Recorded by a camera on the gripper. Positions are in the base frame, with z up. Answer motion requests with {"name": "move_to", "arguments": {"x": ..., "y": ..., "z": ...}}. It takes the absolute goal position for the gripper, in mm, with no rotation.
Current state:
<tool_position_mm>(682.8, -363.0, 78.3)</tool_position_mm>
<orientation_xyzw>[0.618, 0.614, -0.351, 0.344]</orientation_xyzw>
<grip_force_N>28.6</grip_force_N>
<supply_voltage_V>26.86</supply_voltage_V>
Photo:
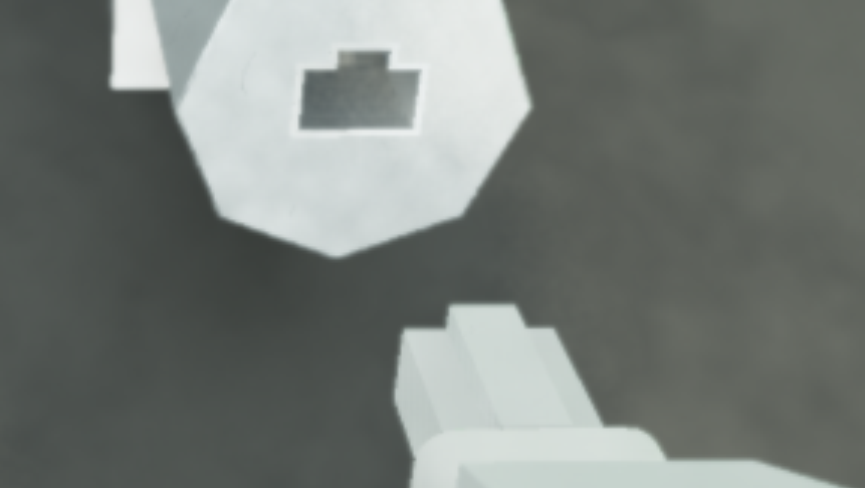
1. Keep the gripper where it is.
{"name": "move_to", "arguments": {"x": 682.8, "y": -363.0, "z": 78.3}}
